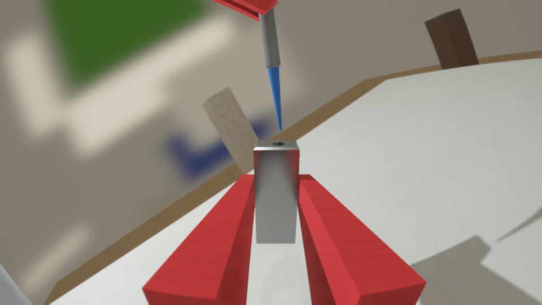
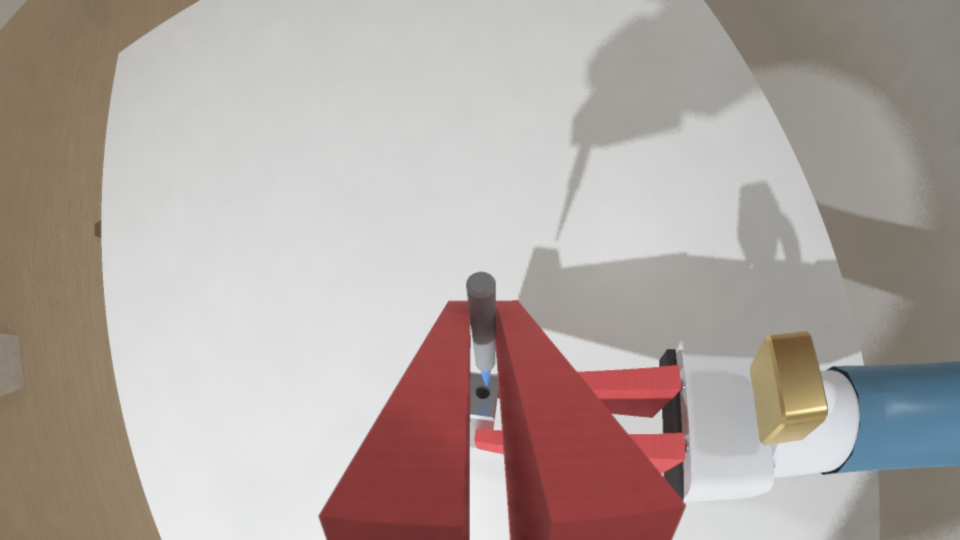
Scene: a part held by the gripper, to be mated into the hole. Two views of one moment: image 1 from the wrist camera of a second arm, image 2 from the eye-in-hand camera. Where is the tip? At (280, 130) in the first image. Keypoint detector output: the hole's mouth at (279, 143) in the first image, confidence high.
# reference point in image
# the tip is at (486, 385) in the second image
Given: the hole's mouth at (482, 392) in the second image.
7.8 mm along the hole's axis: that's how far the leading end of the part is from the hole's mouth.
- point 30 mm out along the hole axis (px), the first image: (279, 87)
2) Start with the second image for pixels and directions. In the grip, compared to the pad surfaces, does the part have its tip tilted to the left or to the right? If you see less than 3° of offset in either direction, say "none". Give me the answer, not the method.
none
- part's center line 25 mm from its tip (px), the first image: (275, 82)
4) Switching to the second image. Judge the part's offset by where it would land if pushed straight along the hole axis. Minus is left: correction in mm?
-2 mm
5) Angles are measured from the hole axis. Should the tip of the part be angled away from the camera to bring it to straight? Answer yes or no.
no
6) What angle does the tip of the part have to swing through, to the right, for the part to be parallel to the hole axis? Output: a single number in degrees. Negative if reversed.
-2
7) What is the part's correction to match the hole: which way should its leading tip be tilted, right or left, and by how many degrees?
Left, 2 degrees
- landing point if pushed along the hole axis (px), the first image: (280, 144)
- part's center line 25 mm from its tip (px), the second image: (485, 368)
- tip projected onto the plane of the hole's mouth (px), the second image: (486, 391)
